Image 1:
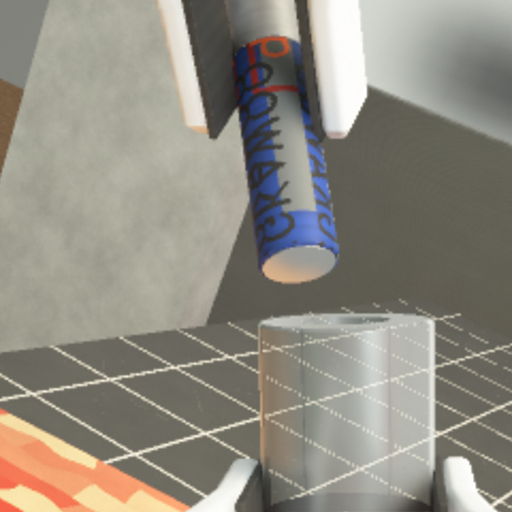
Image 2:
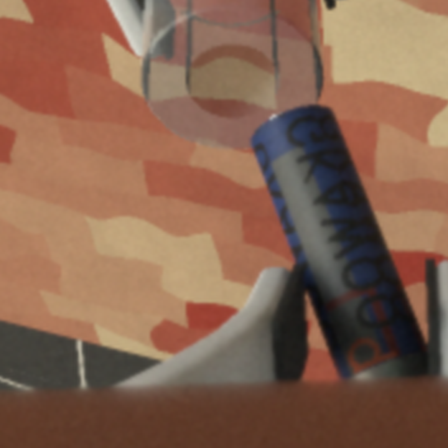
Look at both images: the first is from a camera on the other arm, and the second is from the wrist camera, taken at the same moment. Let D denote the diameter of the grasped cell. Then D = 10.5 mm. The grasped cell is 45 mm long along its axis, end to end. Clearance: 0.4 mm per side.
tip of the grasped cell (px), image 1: (299, 265)
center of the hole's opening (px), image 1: (345, 320)
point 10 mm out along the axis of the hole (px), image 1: (344, 239)
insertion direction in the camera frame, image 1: [0.02, 0.98, 0.18]
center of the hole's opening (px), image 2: (232, 81)
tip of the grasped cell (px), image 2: (291, 125)
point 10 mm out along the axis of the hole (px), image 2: (233, 135)
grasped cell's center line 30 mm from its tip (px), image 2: (381, 358)
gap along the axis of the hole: 0.0068 m
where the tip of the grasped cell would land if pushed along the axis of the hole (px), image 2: (289, 89)
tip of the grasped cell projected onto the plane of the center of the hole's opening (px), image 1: (300, 318)
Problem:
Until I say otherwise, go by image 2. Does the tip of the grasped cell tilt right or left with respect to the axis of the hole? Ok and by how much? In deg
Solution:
left, 16.9°
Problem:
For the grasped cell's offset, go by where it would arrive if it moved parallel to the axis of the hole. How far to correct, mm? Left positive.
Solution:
6.8 mm
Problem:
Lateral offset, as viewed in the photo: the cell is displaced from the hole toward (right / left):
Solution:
Right
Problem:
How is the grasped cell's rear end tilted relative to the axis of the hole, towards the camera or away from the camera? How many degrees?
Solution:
away, 25.7°
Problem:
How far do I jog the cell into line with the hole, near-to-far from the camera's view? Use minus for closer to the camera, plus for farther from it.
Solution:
-1.5 mm
